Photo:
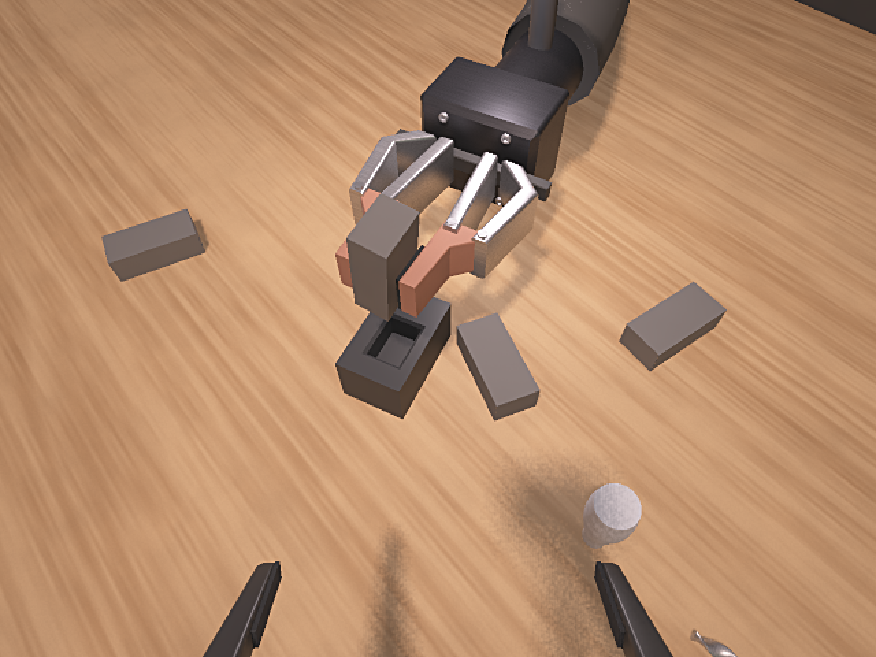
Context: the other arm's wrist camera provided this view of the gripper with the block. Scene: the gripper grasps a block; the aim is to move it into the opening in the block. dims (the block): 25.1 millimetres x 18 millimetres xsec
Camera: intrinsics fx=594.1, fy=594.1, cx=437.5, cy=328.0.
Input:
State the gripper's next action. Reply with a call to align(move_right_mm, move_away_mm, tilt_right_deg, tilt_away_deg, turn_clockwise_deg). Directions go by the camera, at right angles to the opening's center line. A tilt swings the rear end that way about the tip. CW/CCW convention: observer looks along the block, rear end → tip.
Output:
align(1.1, 0.6, -3, 9, -3)

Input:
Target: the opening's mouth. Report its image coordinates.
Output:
(394, 339)

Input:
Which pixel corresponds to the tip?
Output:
(385, 292)

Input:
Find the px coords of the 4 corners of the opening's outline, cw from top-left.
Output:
(390, 315), (421, 327), (398, 365), (366, 352)

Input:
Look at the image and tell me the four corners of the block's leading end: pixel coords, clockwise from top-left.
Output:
(383, 263), (415, 281), (388, 321), (354, 303)

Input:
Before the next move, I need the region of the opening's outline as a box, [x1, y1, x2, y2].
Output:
[366, 315, 421, 365]

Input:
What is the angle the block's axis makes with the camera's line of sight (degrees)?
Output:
29°

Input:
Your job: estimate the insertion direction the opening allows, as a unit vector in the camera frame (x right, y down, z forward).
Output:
[0.01, 0.56, 0.83]

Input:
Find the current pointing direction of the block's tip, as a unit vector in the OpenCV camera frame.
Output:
[-0.06, 0.42, 0.90]

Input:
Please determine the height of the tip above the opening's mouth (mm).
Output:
42 mm

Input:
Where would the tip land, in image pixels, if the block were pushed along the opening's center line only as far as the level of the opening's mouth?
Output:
(392, 340)

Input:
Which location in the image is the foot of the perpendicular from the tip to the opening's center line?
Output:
(387, 290)

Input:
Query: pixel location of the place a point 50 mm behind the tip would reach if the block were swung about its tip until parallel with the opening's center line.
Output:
(375, 215)
